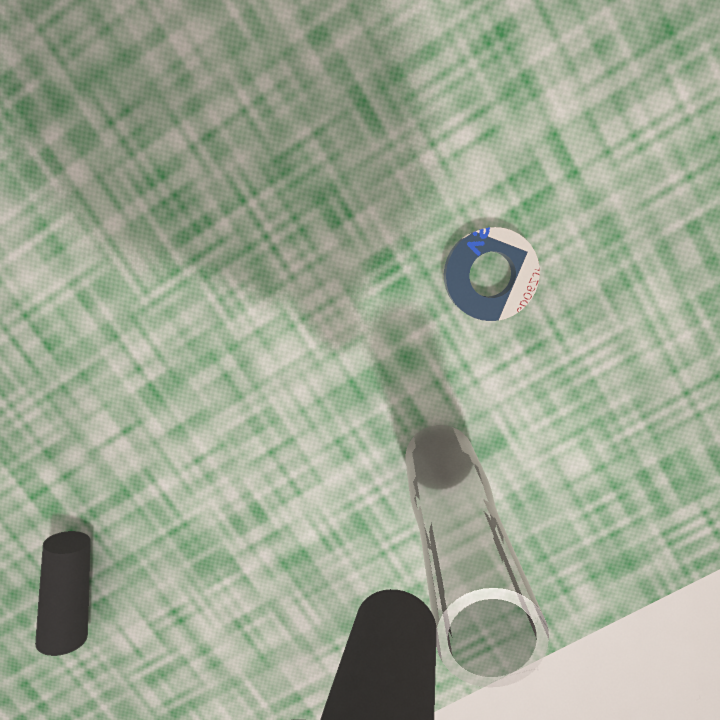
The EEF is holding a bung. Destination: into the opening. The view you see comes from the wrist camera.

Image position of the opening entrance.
(492, 638)

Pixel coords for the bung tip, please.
(395, 626)

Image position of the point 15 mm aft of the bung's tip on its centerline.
(384, 685)

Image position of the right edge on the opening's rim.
(536, 632)

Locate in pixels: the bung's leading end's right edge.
(436, 624)

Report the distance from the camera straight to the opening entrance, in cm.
12.2 cm

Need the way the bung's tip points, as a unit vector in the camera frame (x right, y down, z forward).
[0.18, -0.18, 0.97]

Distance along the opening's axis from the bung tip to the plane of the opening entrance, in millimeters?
1.3 mm

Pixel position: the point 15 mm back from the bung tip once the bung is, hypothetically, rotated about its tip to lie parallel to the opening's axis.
(398, 687)

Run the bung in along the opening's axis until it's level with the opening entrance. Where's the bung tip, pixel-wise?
(395, 621)

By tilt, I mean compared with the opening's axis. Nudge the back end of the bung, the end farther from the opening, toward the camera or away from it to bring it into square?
Away from it

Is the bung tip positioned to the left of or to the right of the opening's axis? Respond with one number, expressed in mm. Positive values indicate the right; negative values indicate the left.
-17.8

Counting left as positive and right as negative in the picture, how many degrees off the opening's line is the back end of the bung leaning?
8°

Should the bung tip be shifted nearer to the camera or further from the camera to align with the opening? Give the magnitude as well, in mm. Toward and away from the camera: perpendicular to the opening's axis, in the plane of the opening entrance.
further, 6.3 mm

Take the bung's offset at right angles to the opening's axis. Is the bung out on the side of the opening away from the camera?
No
